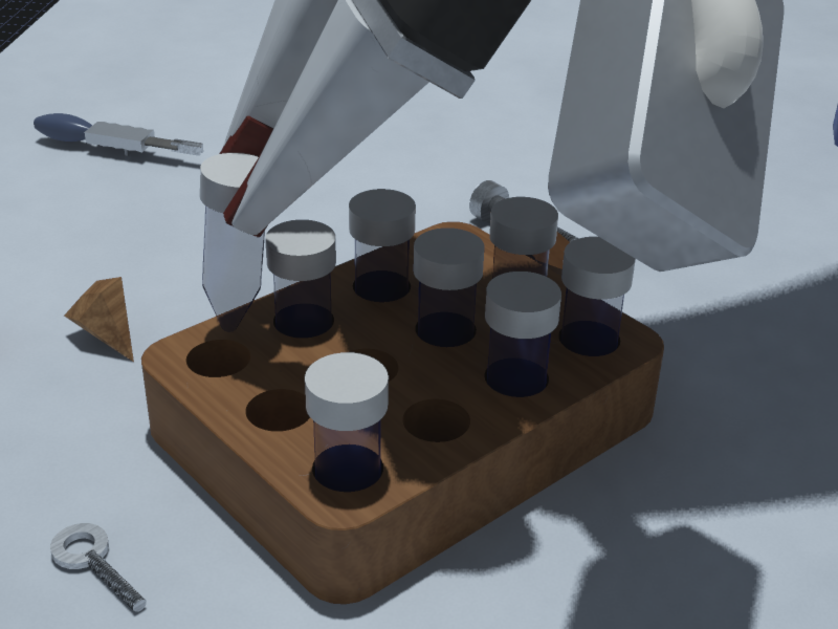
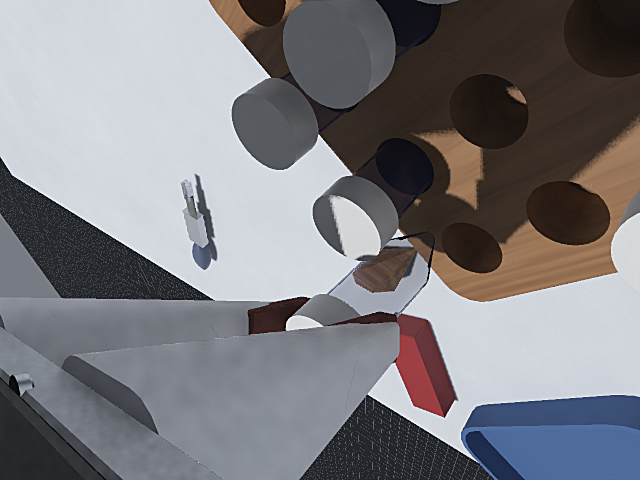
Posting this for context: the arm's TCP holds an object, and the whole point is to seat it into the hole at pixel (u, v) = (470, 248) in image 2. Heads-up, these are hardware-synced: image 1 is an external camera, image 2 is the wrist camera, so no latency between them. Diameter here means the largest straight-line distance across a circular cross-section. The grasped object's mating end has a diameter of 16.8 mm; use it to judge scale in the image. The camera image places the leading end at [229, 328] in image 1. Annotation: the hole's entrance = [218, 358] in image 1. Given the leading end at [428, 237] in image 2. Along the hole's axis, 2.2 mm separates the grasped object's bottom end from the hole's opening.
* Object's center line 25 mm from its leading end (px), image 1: [233, 254]
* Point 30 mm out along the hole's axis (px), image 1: [210, 269]
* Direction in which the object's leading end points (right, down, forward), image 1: [-0.13, 0.83, 0.54]
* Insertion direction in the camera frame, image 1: [-0.02, 0.82, 0.57]
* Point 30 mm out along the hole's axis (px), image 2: [420, 321]
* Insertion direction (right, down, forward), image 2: [0.59, -0.60, 0.54]
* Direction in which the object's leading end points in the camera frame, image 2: [0.62, -0.51, 0.59]
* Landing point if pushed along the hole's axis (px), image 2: [432, 233]
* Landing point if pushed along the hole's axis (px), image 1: [229, 334]
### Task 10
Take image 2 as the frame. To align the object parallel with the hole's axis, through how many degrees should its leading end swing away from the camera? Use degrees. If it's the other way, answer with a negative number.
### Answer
-5
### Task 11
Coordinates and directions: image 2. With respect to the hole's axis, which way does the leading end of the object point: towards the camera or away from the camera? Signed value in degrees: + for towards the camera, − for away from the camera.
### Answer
-5
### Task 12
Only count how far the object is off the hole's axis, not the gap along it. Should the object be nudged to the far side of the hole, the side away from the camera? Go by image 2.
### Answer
No
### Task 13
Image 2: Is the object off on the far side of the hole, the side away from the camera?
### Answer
Yes
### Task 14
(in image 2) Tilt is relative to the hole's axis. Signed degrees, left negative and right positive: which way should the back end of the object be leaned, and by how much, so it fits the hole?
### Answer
+4°
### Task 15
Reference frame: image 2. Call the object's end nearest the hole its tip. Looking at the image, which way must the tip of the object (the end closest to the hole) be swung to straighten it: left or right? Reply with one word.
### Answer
left
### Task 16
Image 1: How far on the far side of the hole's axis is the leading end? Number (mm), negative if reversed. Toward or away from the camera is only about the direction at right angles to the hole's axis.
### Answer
11.4
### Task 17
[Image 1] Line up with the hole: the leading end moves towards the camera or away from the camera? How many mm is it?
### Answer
11.4 mm towards
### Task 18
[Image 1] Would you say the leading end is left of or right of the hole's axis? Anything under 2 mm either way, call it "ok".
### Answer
Right
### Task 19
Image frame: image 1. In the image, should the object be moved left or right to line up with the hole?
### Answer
Left
